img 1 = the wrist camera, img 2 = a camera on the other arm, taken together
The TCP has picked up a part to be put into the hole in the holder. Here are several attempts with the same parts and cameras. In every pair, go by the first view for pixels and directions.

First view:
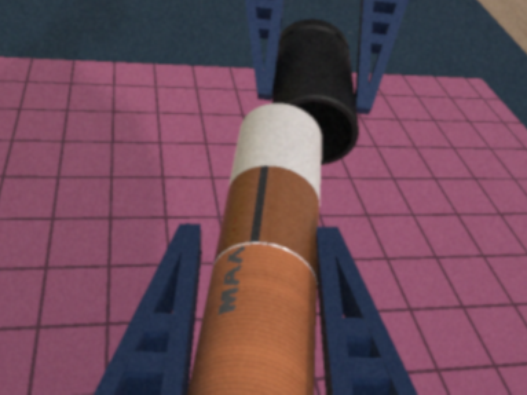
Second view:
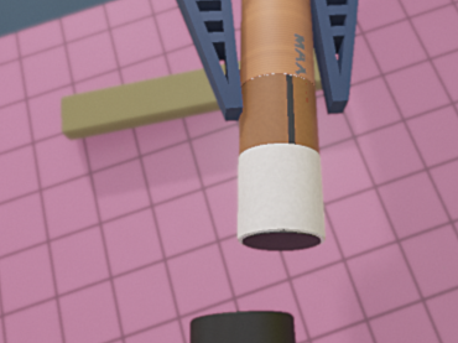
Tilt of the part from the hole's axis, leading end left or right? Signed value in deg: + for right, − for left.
3

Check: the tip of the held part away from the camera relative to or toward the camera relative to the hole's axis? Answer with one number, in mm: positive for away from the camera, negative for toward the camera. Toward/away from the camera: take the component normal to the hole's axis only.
-8.1

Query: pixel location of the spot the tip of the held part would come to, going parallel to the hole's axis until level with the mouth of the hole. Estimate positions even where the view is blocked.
[282, 97]

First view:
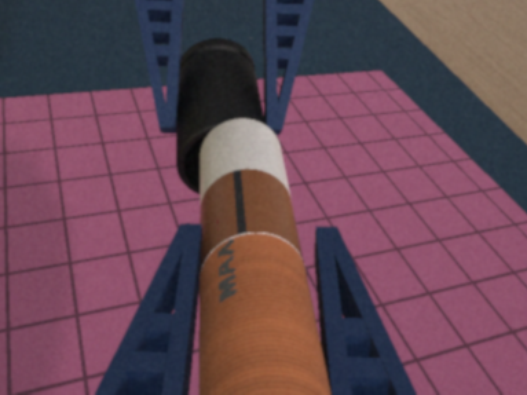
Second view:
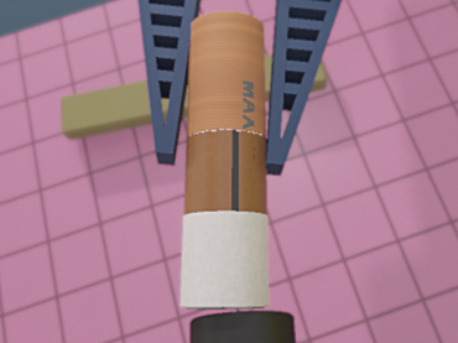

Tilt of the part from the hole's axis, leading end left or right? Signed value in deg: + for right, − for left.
1

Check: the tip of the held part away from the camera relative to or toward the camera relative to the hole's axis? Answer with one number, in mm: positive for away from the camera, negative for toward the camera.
-2.8

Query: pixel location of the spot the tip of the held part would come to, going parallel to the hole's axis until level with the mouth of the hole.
[240, 149]

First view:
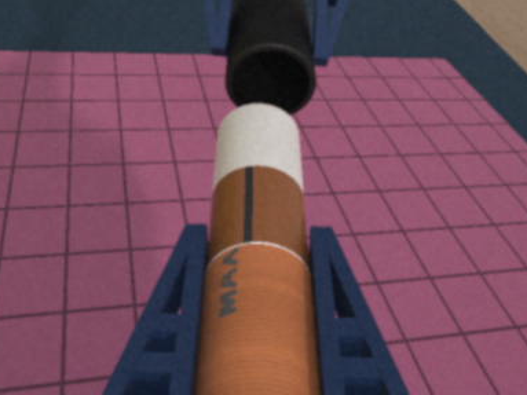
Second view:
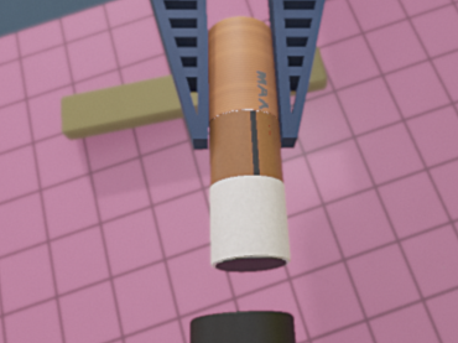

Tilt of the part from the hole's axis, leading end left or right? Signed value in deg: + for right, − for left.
0

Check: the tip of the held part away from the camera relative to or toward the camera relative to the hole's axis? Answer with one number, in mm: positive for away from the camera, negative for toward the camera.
4.1

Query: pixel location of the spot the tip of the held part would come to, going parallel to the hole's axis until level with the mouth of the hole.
[258, 101]

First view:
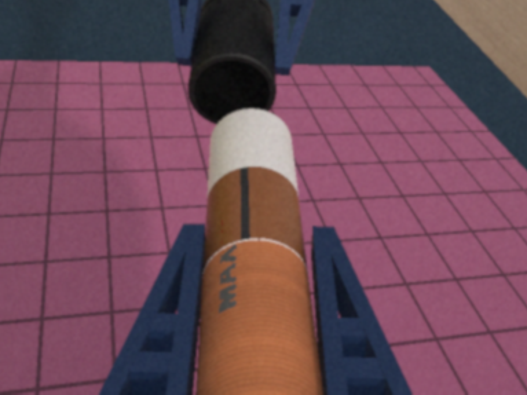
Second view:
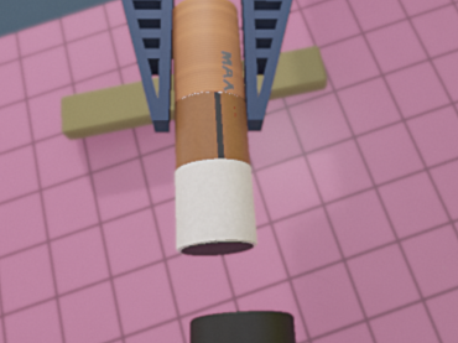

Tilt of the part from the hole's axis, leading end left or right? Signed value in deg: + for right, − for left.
-2

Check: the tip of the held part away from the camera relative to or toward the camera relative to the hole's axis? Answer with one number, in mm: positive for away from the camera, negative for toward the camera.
1.6

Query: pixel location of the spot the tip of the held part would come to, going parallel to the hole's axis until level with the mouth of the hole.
[251, 100]
